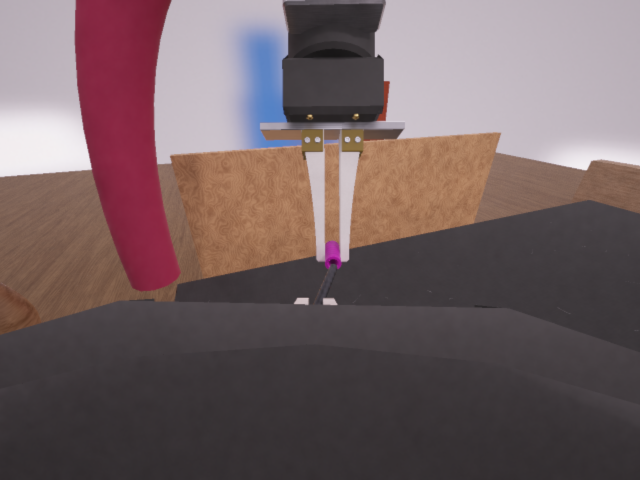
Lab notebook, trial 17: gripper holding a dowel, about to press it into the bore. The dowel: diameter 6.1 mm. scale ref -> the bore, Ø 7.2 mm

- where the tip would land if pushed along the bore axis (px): (333, 261)

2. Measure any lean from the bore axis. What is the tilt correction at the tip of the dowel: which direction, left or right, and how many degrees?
Left, 15.8°

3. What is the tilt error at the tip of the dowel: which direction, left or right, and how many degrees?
Right, 15.8°
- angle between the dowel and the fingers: 33.9 degrees
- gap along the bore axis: 8.0 mm
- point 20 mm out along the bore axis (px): (334, 279)
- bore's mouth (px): (333, 263)
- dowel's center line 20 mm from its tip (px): (326, 283)
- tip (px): (333, 267)

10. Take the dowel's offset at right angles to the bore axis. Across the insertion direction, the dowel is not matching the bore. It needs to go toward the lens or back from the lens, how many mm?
Back from the lens, 2.0 mm.

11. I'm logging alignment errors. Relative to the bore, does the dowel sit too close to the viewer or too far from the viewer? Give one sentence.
It sits too close to the viewer.
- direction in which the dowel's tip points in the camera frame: [0.27, -0.47, 0.84]
